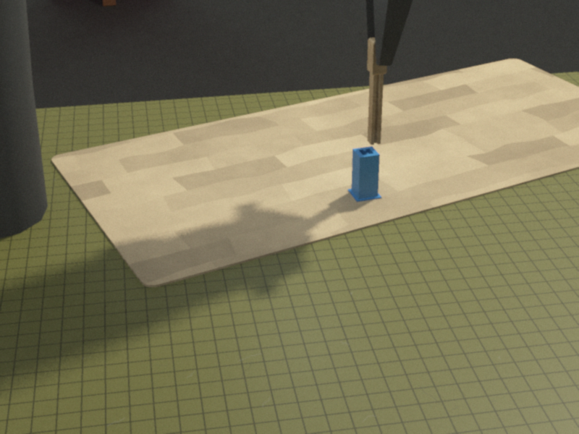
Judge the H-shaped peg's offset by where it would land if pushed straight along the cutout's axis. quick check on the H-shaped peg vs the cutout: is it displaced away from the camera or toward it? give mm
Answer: away from the camera, 9.9 mm
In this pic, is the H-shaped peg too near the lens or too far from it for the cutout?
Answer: Too far
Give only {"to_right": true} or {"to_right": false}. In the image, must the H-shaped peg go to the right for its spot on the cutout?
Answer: {"to_right": false}
